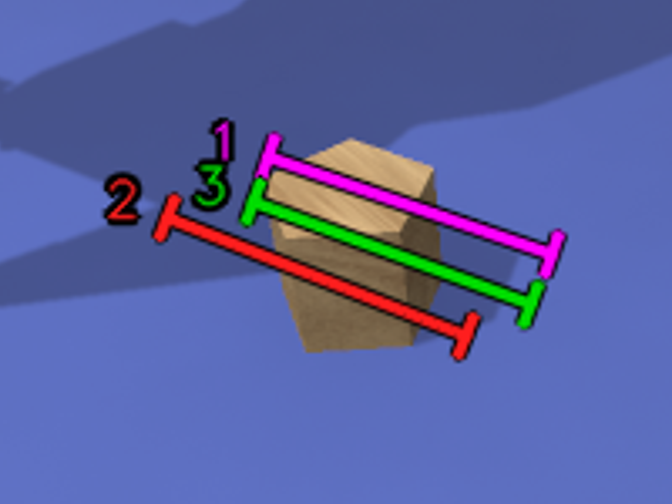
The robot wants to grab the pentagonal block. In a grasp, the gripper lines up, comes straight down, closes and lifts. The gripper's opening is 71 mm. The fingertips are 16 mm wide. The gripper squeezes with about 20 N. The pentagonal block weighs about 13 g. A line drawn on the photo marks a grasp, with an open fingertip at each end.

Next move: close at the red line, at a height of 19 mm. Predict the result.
A finger catches its edge, and pushes it aside.
